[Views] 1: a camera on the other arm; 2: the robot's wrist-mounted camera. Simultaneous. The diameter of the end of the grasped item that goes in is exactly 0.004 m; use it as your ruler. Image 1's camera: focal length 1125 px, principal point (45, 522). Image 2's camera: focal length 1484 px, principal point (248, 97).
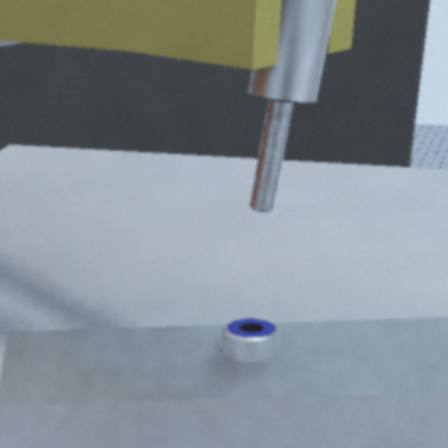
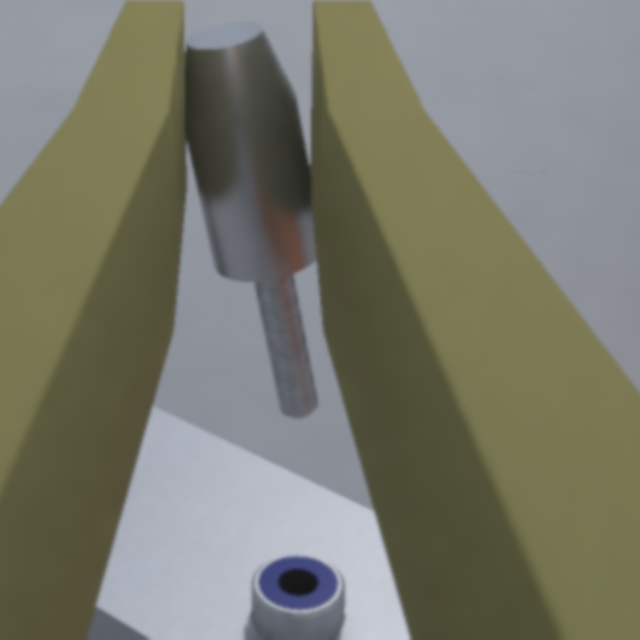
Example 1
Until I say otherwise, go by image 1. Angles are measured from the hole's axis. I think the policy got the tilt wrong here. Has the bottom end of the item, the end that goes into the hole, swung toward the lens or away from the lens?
toward

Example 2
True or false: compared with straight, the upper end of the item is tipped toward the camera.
False

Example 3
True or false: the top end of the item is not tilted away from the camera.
False

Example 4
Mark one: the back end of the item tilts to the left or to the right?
right
